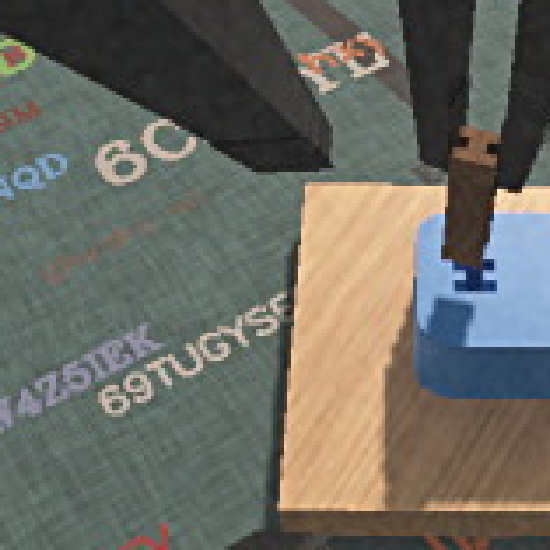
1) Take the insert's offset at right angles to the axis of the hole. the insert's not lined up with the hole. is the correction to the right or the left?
to the right

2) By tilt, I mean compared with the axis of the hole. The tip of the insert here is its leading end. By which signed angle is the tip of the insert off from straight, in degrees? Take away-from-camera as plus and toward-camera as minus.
+3.7°

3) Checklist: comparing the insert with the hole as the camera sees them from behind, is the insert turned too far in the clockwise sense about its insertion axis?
Yes
